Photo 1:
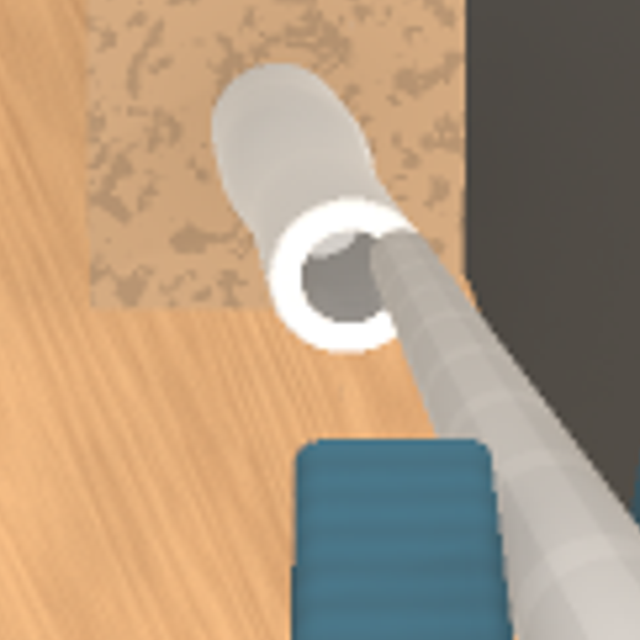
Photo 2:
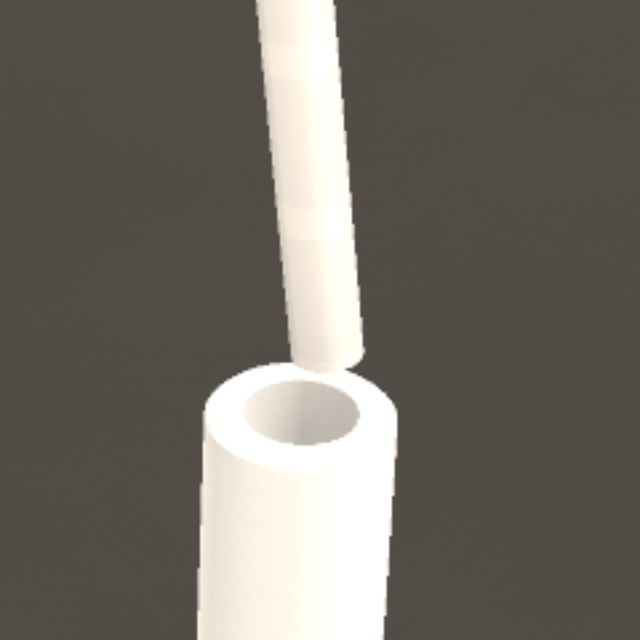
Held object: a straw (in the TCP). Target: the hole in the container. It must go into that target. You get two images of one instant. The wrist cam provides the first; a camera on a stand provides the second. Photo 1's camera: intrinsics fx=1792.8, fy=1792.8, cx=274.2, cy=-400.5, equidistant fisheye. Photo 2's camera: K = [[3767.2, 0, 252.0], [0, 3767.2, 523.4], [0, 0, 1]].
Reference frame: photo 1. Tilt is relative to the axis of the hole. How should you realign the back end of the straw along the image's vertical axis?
Tilt it down
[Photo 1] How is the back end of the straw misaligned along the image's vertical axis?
Tilted up
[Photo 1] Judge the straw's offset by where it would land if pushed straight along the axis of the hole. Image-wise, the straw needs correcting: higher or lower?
Lower
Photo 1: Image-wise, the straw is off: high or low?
High
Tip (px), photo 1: [400, 258]
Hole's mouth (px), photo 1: [349, 277]
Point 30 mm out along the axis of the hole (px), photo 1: [391, 363]
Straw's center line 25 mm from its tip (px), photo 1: [420, 294]
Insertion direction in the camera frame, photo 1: [-0.07, 0.15, 0.99]
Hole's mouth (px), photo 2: [301, 412]
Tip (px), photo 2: [327, 354]
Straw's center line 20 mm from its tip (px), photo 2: [306, 128]
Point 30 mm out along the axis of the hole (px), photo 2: [318, 72]
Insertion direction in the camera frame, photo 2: [-0.03, 0.82, 0.58]
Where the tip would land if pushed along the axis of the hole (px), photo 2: [326, 381]
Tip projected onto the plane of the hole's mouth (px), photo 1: [396, 252]
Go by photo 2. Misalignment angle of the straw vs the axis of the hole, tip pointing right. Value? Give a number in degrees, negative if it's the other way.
7.1
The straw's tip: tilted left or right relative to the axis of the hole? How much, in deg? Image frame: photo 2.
7.1° right
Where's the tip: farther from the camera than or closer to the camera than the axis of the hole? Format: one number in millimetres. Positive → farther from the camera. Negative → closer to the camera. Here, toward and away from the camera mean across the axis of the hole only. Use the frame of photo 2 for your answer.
5
